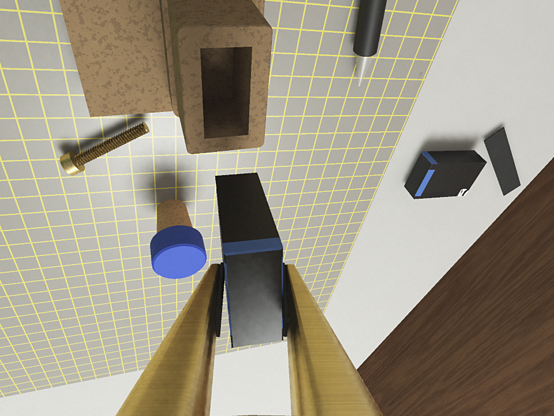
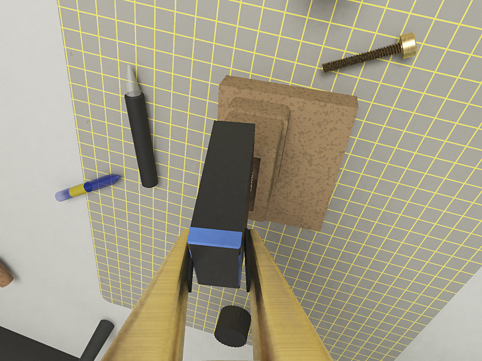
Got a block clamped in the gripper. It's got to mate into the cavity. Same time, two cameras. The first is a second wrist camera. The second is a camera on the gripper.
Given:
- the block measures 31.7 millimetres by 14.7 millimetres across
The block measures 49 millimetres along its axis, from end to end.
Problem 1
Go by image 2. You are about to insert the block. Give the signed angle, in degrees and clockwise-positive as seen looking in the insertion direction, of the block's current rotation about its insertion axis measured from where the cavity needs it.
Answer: -1.6°
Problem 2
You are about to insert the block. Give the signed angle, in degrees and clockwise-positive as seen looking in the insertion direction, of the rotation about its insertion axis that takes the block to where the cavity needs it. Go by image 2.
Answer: +1.6°
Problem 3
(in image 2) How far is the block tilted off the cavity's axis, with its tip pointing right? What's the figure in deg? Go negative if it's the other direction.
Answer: -10.7
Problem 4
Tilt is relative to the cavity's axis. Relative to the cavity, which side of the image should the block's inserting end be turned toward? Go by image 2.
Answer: Right
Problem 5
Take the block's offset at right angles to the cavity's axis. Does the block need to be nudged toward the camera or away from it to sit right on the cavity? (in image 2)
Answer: Away from it
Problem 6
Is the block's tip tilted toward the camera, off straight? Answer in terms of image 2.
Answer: Yes.
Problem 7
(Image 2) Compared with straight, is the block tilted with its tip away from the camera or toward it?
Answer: It's tilted with its tip toward the camera.
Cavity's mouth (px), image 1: [226, 95]
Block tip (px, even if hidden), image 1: [238, 213]
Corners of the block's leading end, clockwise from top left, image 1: [216, 176], [255, 173], [258, 246], [222, 250]
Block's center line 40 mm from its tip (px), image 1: [252, 281]
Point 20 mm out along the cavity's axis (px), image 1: [239, 127]
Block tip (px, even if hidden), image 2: [235, 150]
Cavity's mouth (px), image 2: [240, 183]
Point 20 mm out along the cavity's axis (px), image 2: [230, 208]
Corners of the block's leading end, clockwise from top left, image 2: [215, 120], [254, 123], [251, 176], [219, 173]
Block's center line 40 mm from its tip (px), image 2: [220, 243]
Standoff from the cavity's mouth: 24.3 mm
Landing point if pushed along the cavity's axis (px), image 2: [247, 123]
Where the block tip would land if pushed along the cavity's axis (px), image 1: [225, 172]
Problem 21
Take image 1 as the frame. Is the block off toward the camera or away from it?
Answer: away
